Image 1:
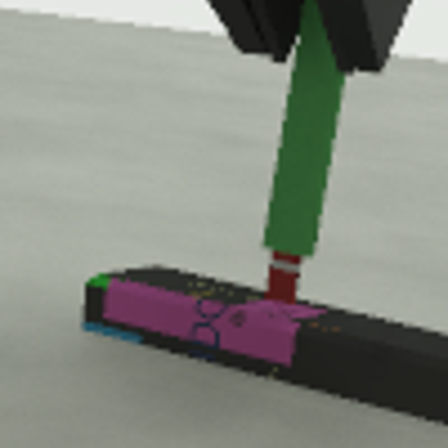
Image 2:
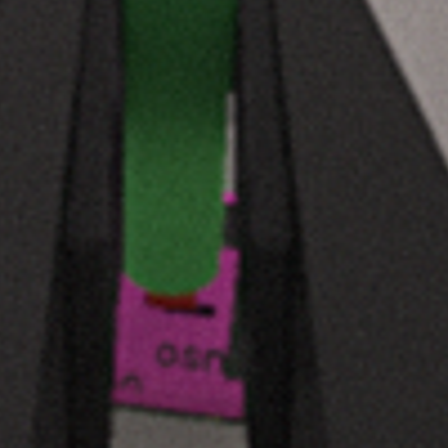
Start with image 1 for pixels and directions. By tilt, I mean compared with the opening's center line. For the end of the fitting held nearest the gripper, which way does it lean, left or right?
right
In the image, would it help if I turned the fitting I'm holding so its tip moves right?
Yes
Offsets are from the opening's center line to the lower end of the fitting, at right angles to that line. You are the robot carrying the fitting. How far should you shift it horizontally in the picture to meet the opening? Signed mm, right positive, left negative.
+1.1 mm
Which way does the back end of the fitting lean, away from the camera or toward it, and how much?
Away from the camera, 4 degrees.
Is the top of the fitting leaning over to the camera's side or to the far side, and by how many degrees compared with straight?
To the far side, 4 degrees.
